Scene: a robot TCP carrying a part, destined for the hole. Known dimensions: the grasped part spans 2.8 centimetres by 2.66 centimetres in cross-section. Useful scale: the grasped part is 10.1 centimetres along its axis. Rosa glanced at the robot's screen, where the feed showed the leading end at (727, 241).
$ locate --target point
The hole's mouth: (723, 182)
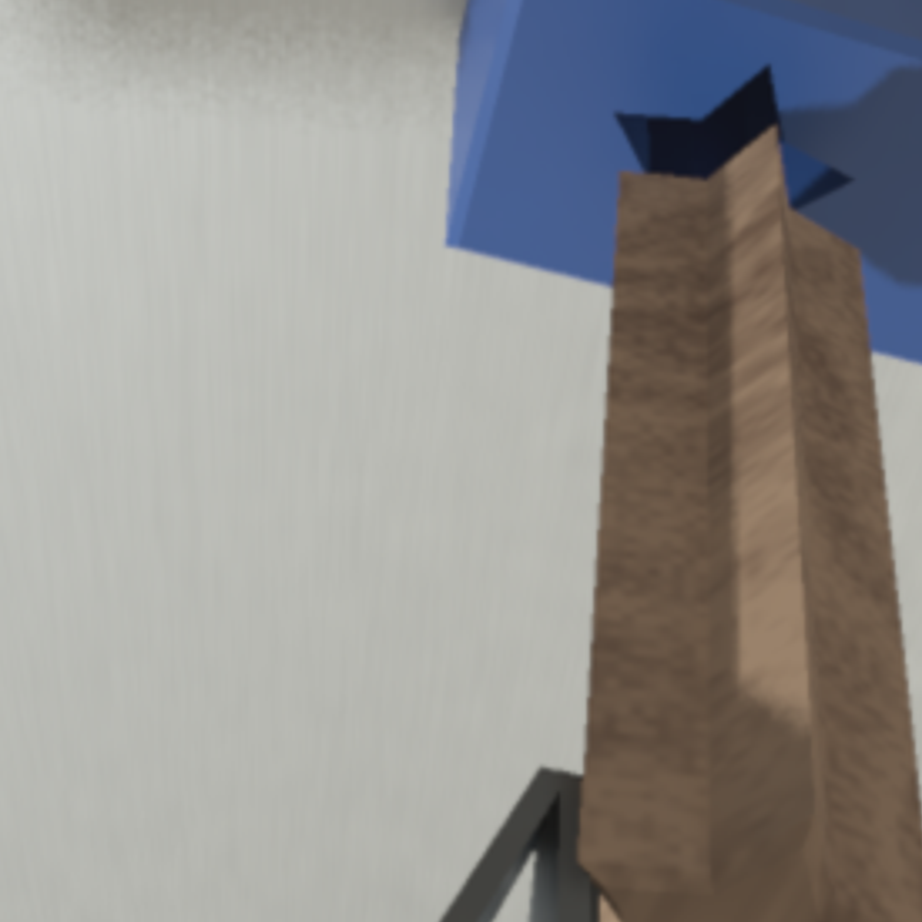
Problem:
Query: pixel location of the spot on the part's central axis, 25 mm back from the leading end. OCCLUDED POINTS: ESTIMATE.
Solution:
(729, 369)
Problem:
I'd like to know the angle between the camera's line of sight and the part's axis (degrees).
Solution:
29
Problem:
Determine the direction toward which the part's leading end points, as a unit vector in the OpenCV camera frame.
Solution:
[0.01, -0.76, 0.65]
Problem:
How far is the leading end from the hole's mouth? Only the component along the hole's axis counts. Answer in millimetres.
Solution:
10.8 mm
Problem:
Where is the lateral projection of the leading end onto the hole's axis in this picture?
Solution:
(727, 241)
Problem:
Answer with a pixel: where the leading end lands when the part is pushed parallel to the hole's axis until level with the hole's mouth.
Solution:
(722, 182)
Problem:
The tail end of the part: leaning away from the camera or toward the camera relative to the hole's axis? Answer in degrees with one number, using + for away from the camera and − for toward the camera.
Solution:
-7
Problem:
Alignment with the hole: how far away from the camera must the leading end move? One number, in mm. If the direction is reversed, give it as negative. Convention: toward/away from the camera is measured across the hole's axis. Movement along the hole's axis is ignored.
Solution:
0.0
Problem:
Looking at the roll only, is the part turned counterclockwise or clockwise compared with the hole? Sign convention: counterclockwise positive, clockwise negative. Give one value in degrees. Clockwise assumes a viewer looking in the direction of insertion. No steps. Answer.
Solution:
-1
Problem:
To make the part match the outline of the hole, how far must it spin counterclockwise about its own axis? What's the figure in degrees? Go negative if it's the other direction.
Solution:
1
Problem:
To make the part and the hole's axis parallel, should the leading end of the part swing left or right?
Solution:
left
